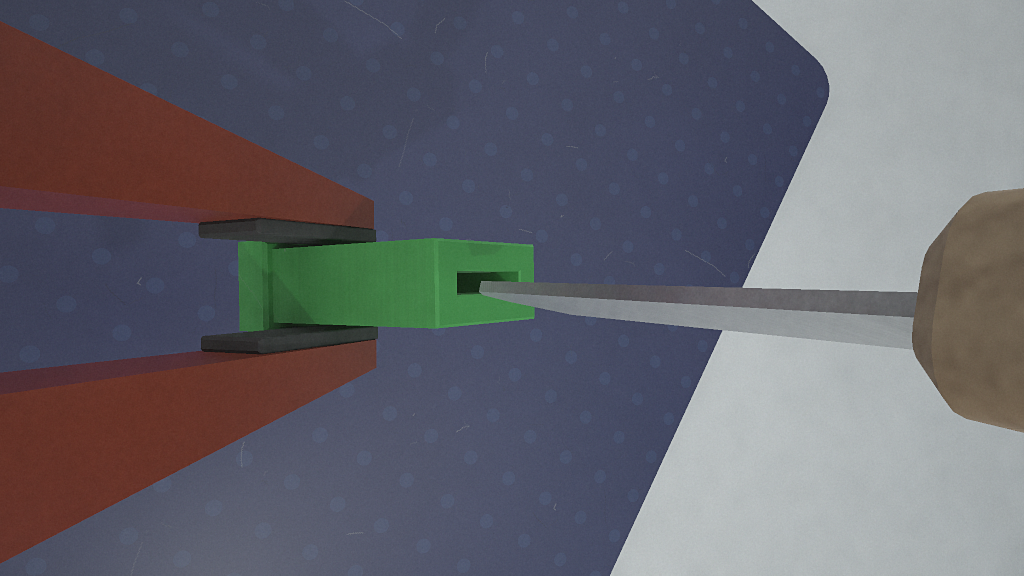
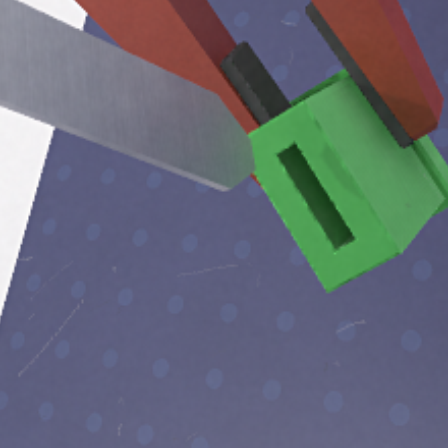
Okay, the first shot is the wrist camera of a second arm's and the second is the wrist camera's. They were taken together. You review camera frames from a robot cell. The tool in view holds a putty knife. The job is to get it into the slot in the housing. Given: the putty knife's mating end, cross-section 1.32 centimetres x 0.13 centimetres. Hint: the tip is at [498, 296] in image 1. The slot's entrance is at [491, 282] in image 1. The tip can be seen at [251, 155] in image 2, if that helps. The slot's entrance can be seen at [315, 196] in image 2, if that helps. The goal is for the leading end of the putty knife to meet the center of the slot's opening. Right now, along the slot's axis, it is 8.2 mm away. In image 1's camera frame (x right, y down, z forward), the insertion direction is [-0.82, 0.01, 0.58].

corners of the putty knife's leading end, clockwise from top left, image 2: [247, 141], [251, 139], [255, 170], [252, 171]
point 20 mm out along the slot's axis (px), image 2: [275, 229]
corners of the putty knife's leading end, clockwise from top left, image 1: [484, 290], [512, 297], [511, 302], [483, 295]
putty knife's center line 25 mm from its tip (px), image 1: [613, 304]
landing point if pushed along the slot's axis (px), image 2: [268, 145]
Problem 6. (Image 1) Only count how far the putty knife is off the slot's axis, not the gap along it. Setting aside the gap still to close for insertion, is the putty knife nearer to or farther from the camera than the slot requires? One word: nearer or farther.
nearer
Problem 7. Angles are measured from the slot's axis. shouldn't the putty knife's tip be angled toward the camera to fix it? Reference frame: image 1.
yes
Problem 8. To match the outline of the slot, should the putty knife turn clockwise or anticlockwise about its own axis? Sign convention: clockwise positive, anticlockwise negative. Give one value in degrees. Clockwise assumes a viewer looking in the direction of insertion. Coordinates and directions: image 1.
-14
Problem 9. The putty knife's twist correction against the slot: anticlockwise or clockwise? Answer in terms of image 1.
The twist correction is anticlockwise.
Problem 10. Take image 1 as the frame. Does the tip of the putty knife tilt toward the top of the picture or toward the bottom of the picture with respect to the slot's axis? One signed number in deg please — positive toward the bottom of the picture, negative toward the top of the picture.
-1
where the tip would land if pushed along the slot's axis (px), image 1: [450, 296]
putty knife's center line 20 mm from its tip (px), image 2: [169, 120]
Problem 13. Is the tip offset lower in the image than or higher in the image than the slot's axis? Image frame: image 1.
lower
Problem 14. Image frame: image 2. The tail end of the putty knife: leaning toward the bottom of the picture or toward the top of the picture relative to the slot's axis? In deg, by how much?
up, 21°
